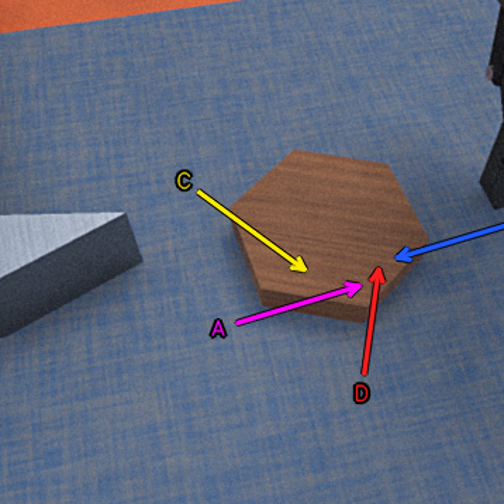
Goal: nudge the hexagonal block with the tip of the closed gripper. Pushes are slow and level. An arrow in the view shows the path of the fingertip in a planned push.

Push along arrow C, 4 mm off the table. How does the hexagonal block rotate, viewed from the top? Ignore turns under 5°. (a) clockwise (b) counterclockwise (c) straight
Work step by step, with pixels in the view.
The push goes from (199, 192) to (304, 269).
In the view, it goes mostly right.
The center of mass is at (326, 232).
The push's line passes below the center of mass.
Pushing right, below the center of mass, turns it counterclockwise.
Answer: b
